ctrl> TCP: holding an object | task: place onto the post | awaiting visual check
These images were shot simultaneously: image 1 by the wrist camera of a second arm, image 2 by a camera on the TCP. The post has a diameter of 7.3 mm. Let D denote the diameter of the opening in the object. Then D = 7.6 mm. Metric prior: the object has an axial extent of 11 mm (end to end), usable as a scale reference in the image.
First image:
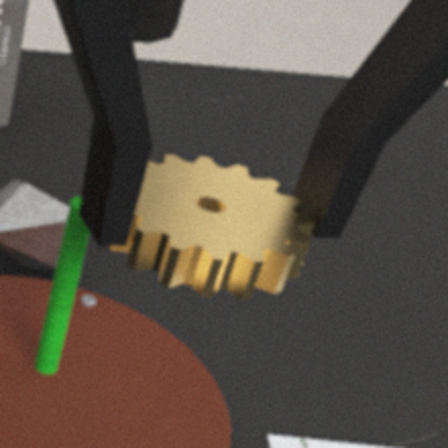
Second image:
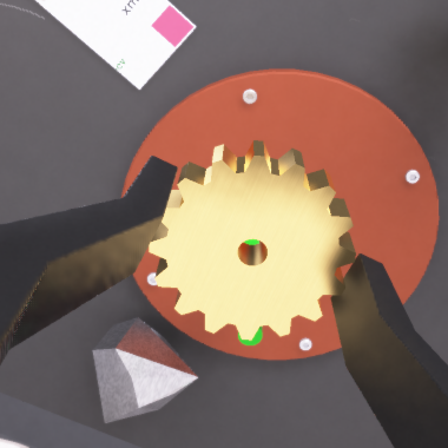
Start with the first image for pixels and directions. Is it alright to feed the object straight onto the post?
Not yet. Move the object 32 mm left and 22 mm farther from the camera. Then push it straight on.
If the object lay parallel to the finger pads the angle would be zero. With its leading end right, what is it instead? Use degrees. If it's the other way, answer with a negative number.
0
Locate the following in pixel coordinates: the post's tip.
[83, 203]
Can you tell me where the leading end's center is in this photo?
[199, 241]
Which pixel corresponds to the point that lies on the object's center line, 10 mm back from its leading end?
[210, 207]
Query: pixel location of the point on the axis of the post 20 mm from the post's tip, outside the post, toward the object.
[98, 139]
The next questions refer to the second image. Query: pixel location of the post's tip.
[250, 335]
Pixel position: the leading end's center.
[252, 232]
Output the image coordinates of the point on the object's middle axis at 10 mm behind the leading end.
[252, 250]
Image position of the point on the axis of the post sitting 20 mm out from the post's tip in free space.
[250, 382]
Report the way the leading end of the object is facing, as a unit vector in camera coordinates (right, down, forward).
[-0.01, -0.31, 0.95]
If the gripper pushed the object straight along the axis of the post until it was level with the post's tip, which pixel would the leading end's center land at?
[252, 216]
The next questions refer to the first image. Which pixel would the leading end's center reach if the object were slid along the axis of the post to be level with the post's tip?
[190, 270]
